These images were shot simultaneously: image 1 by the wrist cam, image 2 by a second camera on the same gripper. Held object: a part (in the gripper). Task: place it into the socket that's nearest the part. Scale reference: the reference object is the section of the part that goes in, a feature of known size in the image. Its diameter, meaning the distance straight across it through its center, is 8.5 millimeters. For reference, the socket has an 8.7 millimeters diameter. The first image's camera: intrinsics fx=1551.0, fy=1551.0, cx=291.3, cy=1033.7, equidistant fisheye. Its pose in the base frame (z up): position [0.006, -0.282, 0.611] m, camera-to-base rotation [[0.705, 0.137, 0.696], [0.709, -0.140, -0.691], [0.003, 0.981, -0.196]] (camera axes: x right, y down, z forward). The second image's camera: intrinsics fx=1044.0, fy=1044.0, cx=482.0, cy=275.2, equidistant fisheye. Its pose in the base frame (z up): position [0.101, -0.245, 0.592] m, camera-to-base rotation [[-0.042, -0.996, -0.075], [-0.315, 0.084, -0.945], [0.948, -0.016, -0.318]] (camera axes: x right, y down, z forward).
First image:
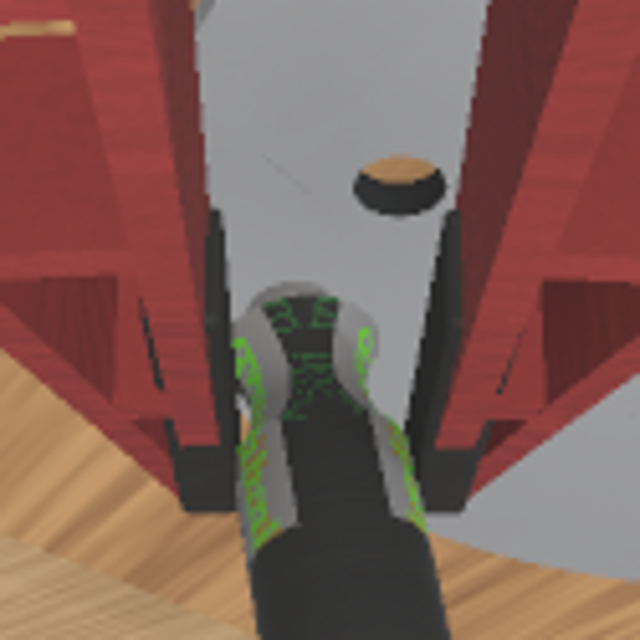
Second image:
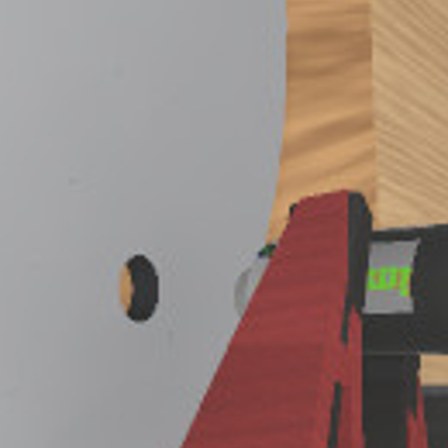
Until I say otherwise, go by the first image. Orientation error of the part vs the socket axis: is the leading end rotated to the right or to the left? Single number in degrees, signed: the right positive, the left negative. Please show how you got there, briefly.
Leading end at (290, 309)
30 mm back along its center line: (341, 570)
If it were straight, that would be at (291, 586)
The difference has a component of 50.8 px to the right
At about 11.91 px/mm, that's 50.8 / 11.91 = 4.3 mm
Its tail end leans asin(4.3 / 30) = 8° that way, so its leading end points to the left
Final answer: -8
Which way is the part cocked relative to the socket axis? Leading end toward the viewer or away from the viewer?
away
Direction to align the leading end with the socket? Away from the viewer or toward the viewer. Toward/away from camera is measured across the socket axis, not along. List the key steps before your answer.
The first image: leading end at (290, 309), socket at (400, 187)
The second image: leading end at (253, 297), socket at (139, 288)
Let g be the gap along the axis, d the offset away from the first image's camera, and s the offset to the right in the first image
s ≈ -10.5 mm
In the first image it looks 11.2 mm out along the axis: 0.74 g + 0.67 d + 0.03 s = 11.2
In the second image it looks 1.4 mm across the axis (down is positive): -0.8 d - 0.6 s = 1.4
Solving: g = 10.0 mm, d = 6.1 mm
Final answer: toward
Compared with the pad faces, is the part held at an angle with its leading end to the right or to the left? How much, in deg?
left, 8°
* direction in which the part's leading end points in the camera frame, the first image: [-0.14, -0.95, 0.27]
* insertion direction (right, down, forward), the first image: [0.00, -0.98, 0.20]
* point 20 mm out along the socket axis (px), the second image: (272, 287)
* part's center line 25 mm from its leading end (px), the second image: (412, 290)
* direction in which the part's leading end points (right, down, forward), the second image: [-0.89, 0.05, 0.46]
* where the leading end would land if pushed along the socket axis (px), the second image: (192, 298)
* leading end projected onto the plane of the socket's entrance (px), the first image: (290, 230)
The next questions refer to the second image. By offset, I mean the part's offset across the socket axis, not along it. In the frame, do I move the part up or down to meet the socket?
up
